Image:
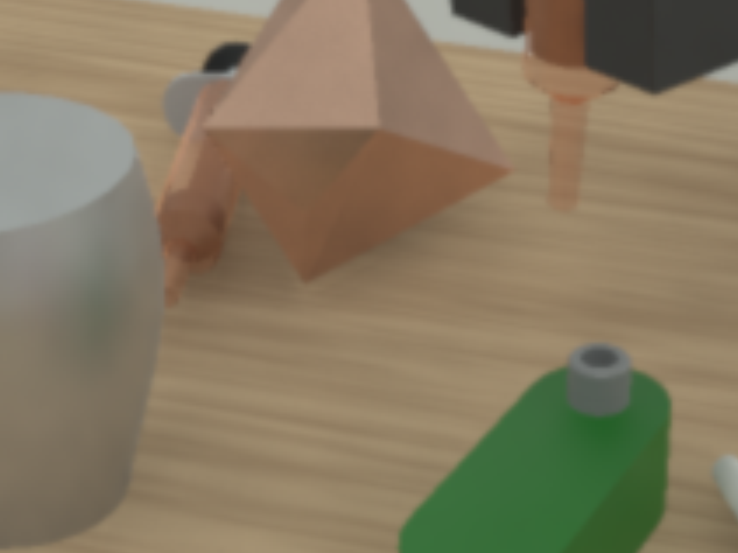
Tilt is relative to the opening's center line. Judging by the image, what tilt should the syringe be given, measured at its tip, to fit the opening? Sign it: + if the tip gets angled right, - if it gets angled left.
3°

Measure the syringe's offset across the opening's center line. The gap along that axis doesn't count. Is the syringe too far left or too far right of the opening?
left

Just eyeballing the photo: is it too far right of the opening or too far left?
It's too far left.

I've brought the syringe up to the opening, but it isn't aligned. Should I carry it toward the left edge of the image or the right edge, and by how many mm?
The right edge, 6 mm
